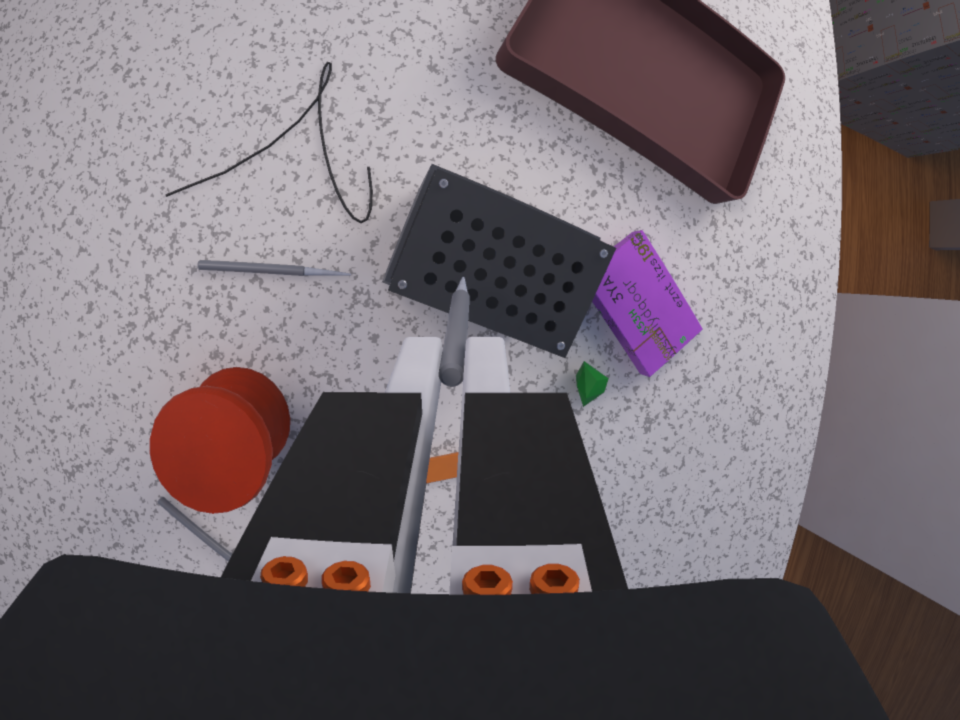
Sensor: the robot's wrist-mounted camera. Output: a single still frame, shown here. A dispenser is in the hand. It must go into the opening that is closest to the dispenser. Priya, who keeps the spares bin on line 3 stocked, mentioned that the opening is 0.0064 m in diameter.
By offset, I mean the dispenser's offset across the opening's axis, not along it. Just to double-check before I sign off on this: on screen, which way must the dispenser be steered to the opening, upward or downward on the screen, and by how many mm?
Upward, 3.1 mm
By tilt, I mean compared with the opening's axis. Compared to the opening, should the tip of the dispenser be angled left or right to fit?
Left.
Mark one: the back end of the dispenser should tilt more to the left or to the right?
right
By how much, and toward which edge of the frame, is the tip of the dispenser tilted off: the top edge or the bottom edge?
3° toward the top edge
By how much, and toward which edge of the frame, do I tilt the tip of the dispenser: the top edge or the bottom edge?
3° toward the bottom edge
